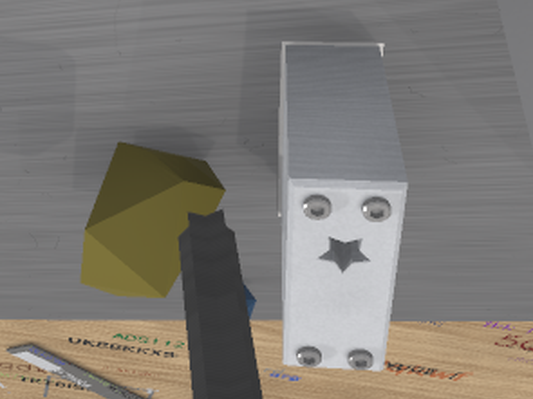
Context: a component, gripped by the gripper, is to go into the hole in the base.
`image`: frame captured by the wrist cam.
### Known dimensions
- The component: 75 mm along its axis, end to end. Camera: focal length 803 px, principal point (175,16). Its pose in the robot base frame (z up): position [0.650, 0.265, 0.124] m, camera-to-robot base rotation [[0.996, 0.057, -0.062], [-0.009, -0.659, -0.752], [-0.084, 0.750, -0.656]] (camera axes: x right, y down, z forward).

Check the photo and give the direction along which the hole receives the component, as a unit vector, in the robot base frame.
[0.02, -0.30, -0.95]
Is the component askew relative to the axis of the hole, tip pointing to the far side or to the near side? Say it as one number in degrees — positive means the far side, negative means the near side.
-1
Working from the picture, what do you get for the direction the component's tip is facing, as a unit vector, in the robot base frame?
[-0.15, -0.30, -0.94]
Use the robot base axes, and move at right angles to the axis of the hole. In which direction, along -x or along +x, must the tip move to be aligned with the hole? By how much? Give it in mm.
27 mm +x
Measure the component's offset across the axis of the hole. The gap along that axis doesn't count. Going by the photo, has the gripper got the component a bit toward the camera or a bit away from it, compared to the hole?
A bit toward the camera, 24 mm.
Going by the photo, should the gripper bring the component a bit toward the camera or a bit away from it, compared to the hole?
A bit away from the camera, 24 mm.
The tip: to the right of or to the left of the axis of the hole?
left
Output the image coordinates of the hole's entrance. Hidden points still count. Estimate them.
(344,254)
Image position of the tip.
(205,226)
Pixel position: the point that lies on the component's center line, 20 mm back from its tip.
(219,327)
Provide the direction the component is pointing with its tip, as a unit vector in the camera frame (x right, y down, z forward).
[-0.07, -0.52, 0.85]
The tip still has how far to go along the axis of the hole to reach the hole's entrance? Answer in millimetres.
17 mm
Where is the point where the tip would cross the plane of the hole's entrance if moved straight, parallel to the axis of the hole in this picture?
(212,158)
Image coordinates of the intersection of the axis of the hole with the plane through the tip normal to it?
(351,327)
